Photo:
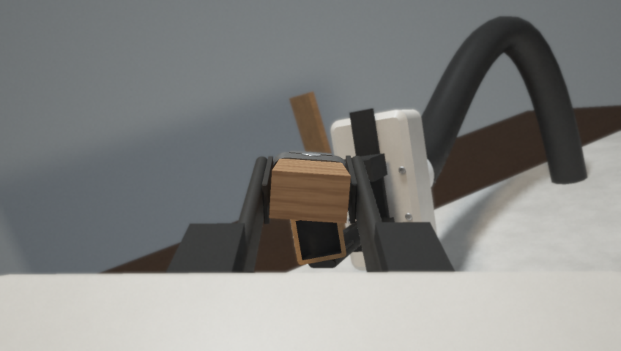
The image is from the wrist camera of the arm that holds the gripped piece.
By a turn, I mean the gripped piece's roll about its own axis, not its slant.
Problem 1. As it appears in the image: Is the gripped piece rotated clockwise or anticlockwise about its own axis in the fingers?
clockwise
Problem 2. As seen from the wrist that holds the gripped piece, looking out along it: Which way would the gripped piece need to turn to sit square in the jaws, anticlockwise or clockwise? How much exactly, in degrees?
anticlockwise, 4 degrees
